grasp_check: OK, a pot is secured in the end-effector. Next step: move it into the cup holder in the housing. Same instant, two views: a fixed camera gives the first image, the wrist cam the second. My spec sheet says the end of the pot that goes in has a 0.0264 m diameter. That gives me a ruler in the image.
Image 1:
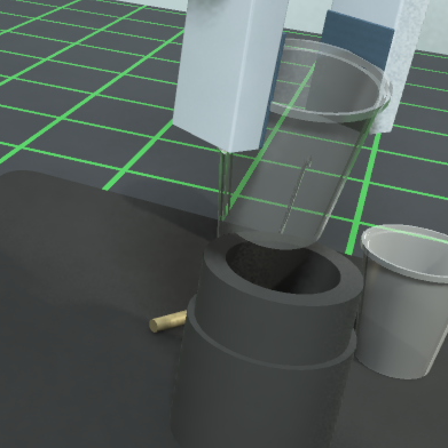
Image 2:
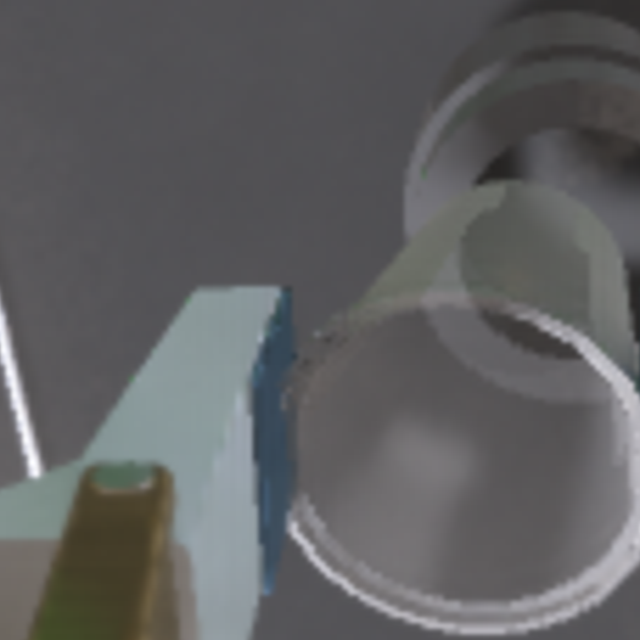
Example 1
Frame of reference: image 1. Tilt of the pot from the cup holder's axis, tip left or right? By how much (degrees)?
2° left
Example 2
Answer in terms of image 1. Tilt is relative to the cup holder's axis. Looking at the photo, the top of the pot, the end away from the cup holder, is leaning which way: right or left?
right
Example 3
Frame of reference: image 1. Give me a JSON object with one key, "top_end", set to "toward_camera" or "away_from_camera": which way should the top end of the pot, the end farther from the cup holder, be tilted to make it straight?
{"top_end": "away_from_camera"}
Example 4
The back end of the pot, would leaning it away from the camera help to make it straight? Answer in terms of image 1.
Yes
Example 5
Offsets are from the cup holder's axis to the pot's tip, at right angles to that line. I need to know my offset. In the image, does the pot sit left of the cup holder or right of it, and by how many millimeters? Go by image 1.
Left of it, 5.1 mm
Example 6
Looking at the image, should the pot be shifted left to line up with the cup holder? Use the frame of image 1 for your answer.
No
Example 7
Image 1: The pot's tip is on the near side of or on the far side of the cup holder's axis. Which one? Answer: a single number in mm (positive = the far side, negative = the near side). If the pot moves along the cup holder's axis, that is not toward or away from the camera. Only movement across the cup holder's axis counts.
-6.2
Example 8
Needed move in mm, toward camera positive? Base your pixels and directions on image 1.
-6.2 mm
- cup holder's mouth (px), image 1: (282, 265)
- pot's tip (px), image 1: (272, 219)
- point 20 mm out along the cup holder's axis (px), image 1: (296, 200)
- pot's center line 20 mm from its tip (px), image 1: (288, 155)
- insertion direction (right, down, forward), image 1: [-0.09, 0.91, 0.41]
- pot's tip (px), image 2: (517, 281)
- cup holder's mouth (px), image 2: (577, 245)
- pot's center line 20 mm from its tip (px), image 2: (494, 360)
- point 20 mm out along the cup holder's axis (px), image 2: (584, 290)
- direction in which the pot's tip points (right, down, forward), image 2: [0.10, -0.51, 0.85]
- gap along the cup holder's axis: 15.9 mm
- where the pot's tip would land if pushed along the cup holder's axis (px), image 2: (516, 246)
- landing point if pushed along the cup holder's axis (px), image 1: (262, 271)
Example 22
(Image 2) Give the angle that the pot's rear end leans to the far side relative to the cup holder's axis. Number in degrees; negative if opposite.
+8
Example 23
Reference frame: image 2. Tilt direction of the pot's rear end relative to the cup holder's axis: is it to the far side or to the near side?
far side
